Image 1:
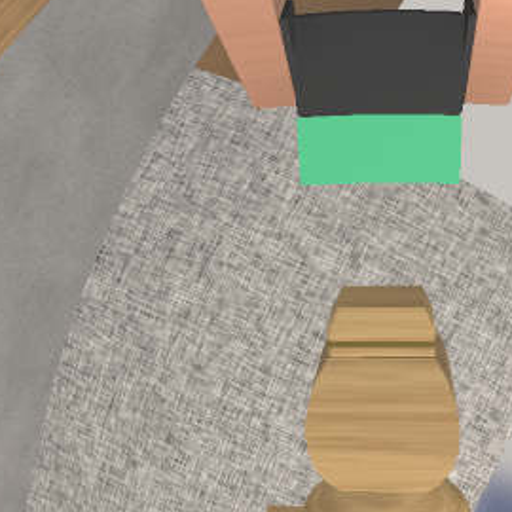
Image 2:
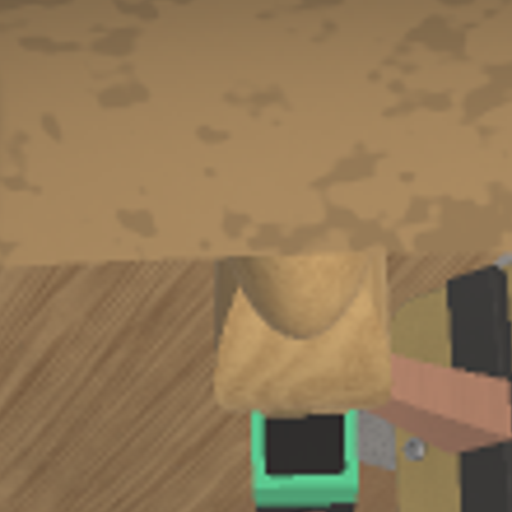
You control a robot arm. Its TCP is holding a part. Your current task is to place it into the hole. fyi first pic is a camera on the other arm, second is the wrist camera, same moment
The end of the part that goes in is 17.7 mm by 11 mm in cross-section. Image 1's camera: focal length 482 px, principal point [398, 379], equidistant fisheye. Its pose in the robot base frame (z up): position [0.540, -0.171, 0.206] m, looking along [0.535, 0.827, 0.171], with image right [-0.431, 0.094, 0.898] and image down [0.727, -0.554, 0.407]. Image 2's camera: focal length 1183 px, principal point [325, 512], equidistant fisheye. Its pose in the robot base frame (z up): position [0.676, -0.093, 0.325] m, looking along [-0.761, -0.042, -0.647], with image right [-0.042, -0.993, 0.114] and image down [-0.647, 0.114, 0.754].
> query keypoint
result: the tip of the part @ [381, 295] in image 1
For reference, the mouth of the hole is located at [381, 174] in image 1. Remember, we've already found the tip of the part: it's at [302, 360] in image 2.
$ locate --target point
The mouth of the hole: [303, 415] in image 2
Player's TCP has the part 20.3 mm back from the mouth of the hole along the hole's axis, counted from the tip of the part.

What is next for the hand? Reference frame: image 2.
It's lined up and straight, so push it straight in.
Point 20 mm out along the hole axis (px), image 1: [383, 294]
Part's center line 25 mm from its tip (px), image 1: [383, 415]
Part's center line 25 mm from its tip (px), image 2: [300, 275]
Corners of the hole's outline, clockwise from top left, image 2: [262, 358], [342, 356], [346, 474], [264, 476]
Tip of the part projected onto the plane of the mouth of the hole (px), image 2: [303, 413]
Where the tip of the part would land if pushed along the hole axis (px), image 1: [379, 174]
